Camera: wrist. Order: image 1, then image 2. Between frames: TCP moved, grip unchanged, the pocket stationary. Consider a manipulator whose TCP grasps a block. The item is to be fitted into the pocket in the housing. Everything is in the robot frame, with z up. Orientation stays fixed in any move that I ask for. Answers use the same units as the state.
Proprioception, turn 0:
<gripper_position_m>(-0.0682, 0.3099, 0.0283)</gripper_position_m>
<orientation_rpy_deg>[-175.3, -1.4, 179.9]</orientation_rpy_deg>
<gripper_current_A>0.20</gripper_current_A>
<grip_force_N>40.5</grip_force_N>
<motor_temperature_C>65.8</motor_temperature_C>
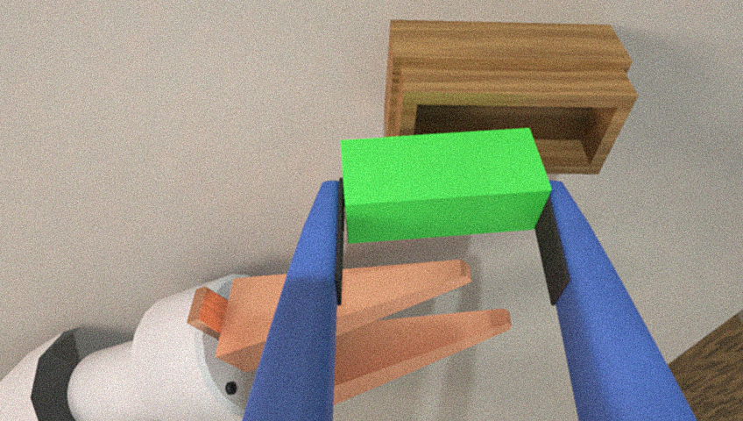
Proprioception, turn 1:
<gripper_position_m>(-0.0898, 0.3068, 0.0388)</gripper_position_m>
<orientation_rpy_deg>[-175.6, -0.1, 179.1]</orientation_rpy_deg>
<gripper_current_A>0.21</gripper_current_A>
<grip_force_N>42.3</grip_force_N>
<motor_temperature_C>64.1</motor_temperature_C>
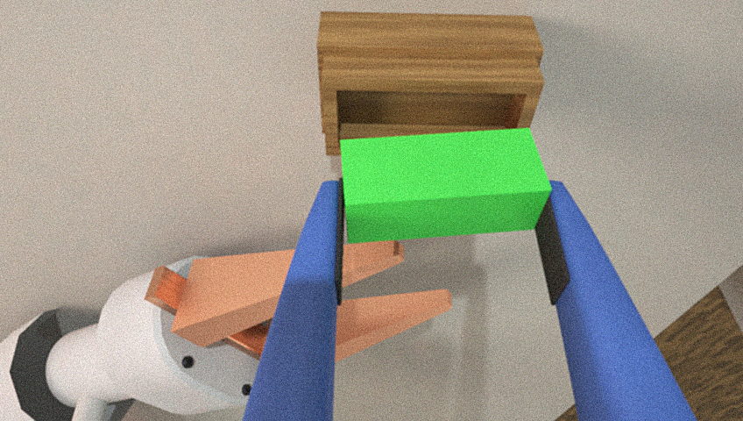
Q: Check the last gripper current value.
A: 0.21 A
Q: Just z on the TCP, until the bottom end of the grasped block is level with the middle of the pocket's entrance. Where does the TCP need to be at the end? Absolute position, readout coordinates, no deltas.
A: (-0.0898, 0.3068, 0.0232)
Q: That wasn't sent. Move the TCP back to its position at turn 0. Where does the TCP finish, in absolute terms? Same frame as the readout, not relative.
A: (-0.0682, 0.3099, 0.0283)
